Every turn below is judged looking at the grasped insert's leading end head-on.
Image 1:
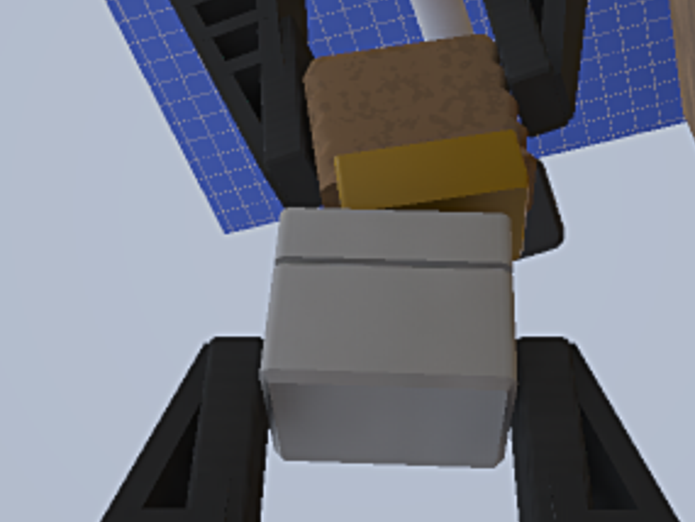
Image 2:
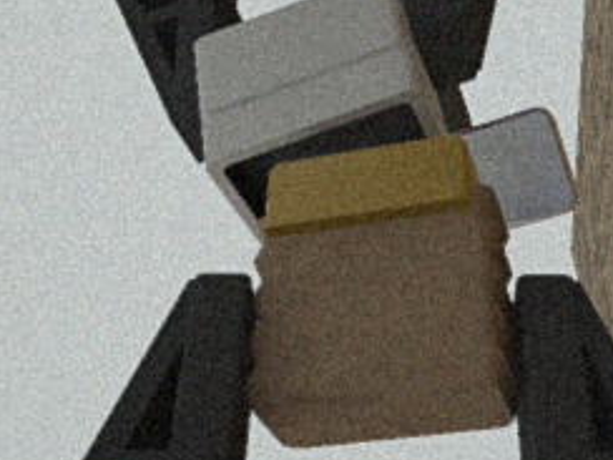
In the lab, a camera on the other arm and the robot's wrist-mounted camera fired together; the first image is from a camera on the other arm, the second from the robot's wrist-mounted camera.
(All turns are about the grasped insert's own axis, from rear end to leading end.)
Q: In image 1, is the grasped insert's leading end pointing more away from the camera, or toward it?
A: Toward

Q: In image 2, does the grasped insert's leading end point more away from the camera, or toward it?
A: Away

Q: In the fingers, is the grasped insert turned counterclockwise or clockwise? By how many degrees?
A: 16 deg clockwise
